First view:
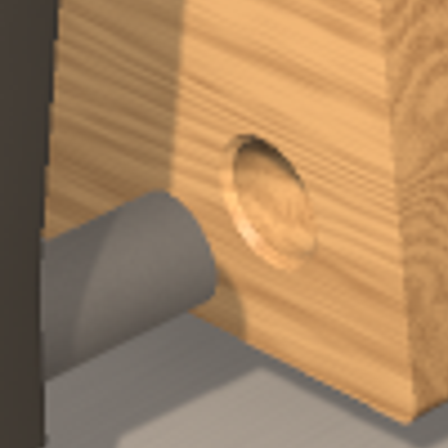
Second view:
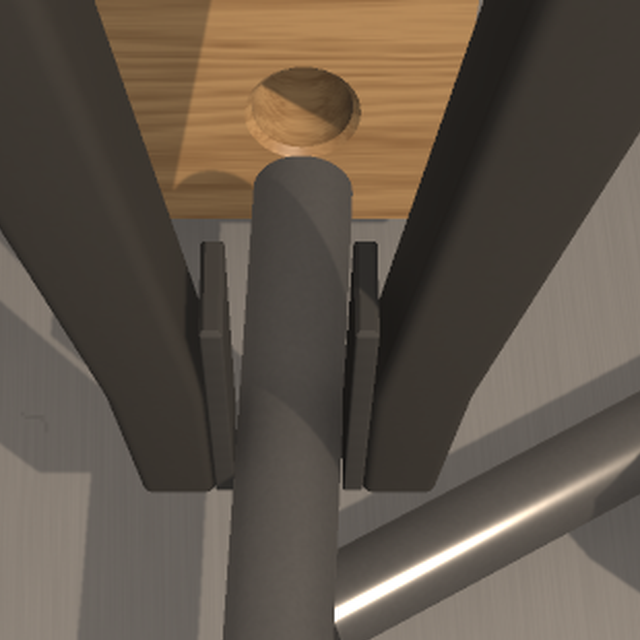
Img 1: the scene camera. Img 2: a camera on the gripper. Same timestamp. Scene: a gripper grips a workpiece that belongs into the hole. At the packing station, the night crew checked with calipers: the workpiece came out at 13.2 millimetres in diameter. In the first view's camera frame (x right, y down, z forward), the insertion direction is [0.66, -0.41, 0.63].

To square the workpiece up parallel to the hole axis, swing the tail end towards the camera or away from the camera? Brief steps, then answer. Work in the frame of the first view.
If it were straight, the workpiece would be seen about 58° from end-on
It's seen about 62° from end-on
Its tail end leans 62 - 58 = 4° away from the camera, so its tip points towards the camera
So: towards
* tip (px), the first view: (177, 247)
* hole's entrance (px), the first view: (268, 202)
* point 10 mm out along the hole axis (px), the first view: (196, 237)
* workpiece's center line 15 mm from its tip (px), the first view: (63, 302)
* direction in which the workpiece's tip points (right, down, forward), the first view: [0.70, -0.42, 0.58]
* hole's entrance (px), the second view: (302, 114)
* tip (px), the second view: (302, 191)
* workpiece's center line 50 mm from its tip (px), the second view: (283, 538)
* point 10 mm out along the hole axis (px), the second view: (302, 175)
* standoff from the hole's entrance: 12.6 mm
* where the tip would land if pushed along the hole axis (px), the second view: (302, 114)
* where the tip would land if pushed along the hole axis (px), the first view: (268, 202)
